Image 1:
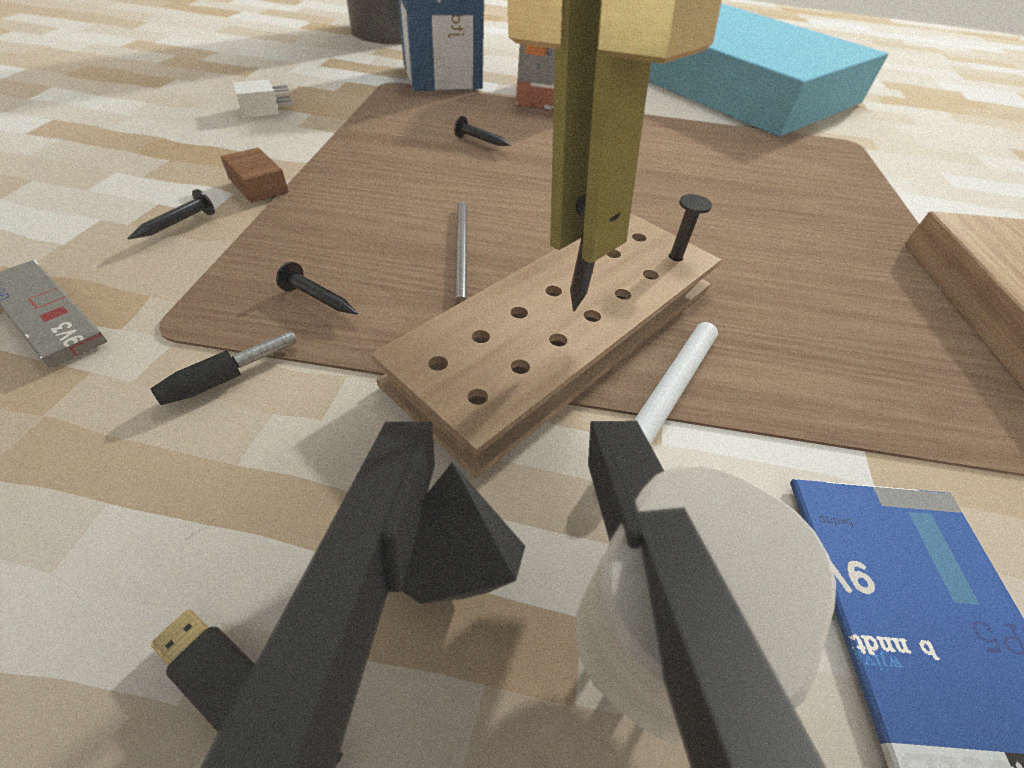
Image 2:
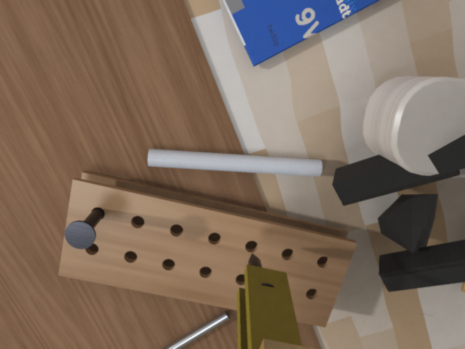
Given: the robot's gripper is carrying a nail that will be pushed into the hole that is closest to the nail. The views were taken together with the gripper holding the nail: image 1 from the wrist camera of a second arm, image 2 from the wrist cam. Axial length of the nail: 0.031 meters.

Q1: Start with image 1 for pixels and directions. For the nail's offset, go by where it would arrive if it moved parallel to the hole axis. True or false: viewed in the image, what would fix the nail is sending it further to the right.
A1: False
